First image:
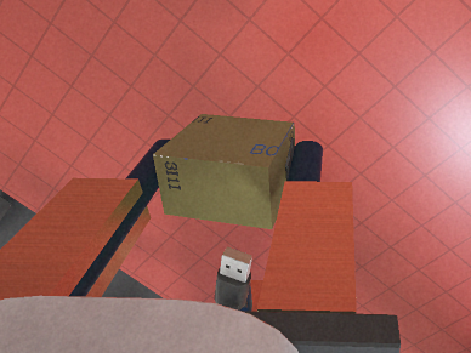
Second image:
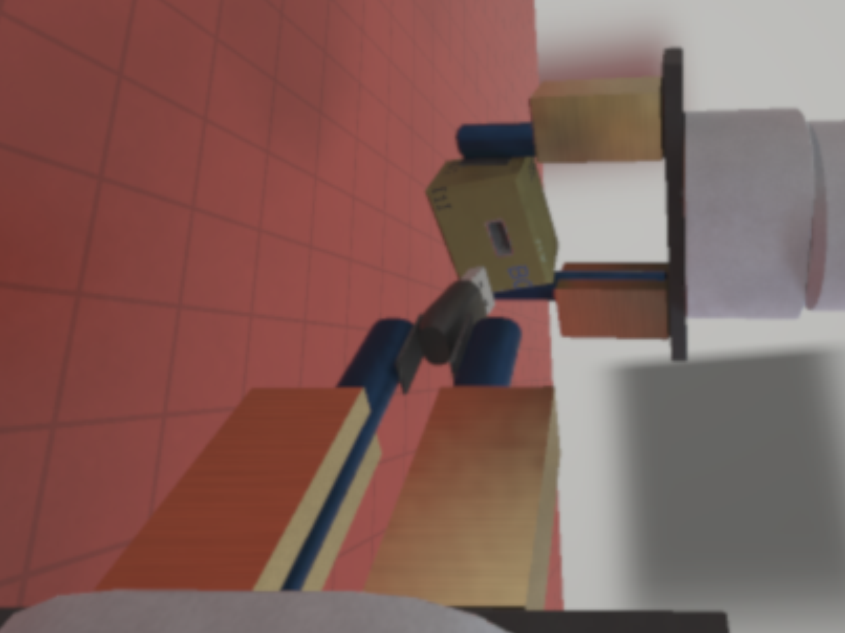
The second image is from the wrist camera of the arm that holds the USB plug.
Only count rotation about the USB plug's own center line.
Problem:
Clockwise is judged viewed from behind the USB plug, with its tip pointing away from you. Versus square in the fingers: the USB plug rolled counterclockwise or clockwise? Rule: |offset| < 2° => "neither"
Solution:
Counterclockwise
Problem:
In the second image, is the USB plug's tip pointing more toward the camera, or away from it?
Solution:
Away
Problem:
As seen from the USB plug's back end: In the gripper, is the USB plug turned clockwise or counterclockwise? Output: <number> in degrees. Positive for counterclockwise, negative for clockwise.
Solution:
11
